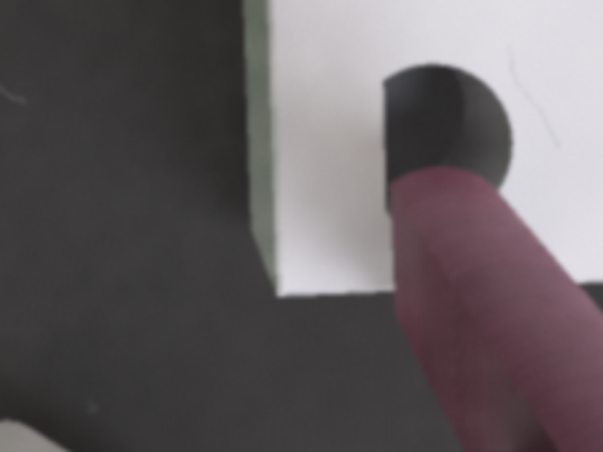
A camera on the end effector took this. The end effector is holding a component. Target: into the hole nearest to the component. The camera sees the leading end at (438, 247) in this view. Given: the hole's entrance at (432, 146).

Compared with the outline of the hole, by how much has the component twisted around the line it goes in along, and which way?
Anticlockwise, 1.6°.
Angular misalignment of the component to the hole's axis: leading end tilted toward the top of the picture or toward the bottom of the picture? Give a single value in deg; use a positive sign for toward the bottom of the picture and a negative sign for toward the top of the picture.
-3.0
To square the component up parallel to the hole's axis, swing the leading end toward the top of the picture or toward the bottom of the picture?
Down
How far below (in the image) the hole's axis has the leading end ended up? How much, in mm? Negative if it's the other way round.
9.7
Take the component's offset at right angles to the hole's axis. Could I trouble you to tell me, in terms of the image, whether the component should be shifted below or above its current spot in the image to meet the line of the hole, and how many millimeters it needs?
Above, 9.7 mm
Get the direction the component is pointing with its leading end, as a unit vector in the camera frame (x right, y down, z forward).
[-0.21, -0.25, 0.95]
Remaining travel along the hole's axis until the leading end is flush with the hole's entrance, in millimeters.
Can't tell exactly when looking along the axis: about 0 to 23 mm. A side view would settle it.
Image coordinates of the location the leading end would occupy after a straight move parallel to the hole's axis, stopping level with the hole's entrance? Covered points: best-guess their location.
(428, 234)
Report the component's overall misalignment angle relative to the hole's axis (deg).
3.0
